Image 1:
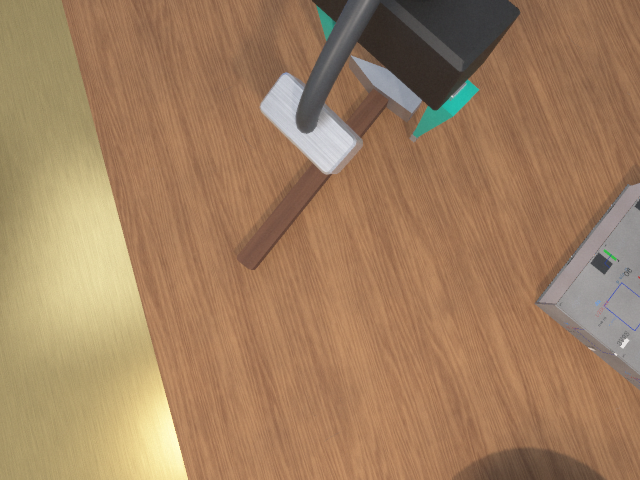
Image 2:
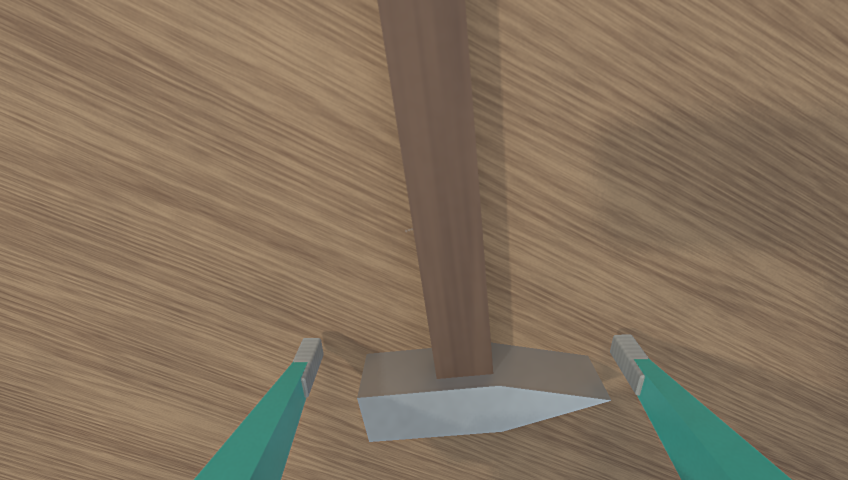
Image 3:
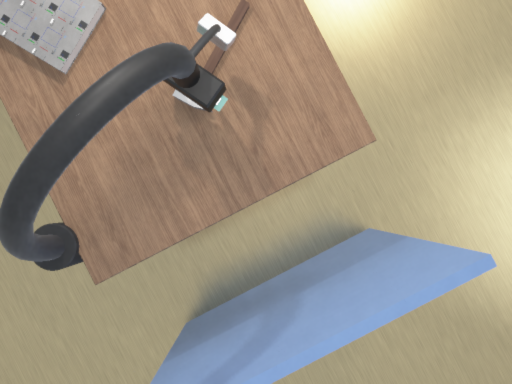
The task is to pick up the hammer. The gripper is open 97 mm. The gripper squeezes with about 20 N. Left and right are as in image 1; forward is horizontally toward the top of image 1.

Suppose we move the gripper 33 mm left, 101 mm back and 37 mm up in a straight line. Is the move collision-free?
Yes
